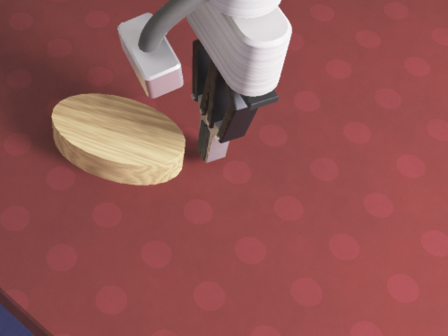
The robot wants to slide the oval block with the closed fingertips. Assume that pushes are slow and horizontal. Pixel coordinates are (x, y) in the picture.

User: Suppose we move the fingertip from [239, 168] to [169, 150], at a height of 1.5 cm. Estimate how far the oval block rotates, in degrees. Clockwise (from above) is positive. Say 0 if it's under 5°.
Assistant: 0

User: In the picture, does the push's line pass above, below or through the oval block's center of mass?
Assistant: Through it

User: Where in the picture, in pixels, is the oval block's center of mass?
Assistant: [117, 138]

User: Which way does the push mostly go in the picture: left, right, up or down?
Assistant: left
